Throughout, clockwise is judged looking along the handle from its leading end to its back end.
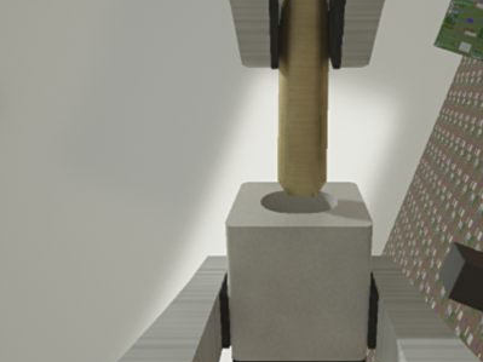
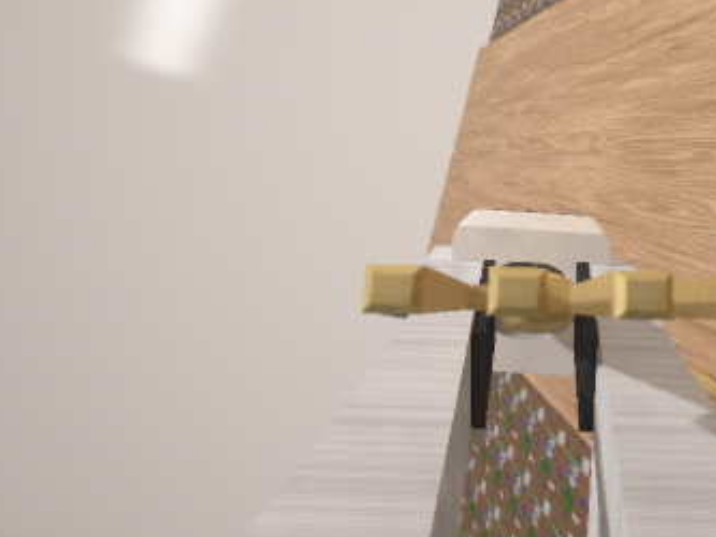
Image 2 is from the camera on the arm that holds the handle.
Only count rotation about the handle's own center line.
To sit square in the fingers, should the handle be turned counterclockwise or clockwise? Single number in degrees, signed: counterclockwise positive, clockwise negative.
0
